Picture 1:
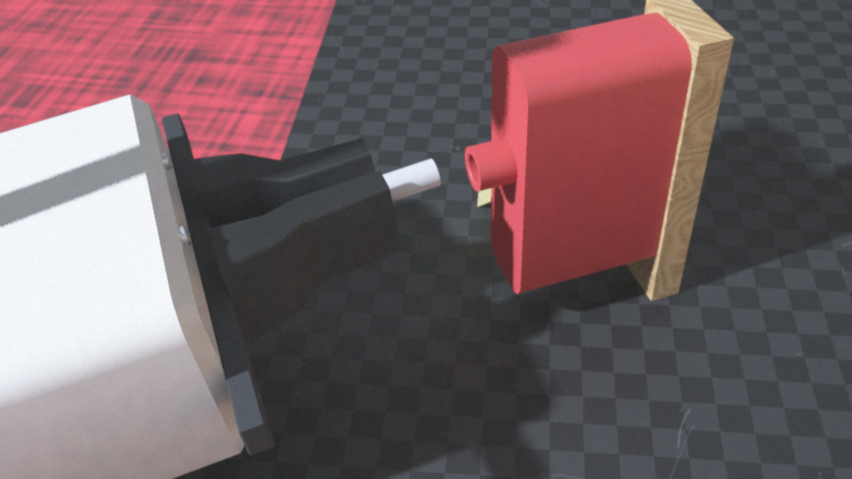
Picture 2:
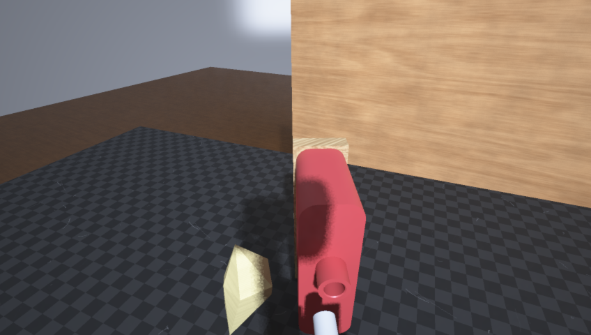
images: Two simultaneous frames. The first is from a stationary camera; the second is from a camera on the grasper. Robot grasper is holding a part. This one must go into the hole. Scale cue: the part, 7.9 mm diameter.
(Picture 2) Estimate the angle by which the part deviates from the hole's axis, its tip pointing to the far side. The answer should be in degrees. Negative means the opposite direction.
-5
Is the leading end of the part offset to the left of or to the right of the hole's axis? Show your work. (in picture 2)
Tip at [323, 317], hole at [334, 290]
Gap along the axis ≈ 9.5 mm
Pushed straight in, it lands at [321, 293]
Its miss has a component of 13.5 px left
Scale that way ≈ 2.61 px/mm
Offset = 13.5 / 2.61 = 5.2 mm
Final answer: Left
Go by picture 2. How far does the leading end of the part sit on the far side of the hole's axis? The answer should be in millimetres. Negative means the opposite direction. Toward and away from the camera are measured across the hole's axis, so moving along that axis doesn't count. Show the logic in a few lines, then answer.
Picture 2: tip at [323, 317], hole at [334, 290]
Picture 1: tip at [435, 172], hole at [472, 169]
Let g be the gap along the axis, d the offset away from picture 2's camera, and s the offset to the right in picture 2
s ≈ -5.2 mm
In picture 2 it looks 8.3 mm out along the axis: 0.8 g + 0.6 d + 0.02 s = 8.3
In picture 1 it looks -1.7 mm across the axis (down is positive): 0.84 d + 0.54 s = -1.7
Solving: g = 9.5 mm, d = 1.3 mm
Final answer: 1.3
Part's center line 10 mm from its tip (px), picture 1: [402, 183]
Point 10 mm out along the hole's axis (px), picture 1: [438, 177]
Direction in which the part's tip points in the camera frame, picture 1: [0.93, -0.32, 0.17]
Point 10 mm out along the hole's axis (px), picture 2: [338, 314]
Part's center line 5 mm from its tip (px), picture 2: [326, 331]
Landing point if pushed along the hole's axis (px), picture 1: [466, 164]
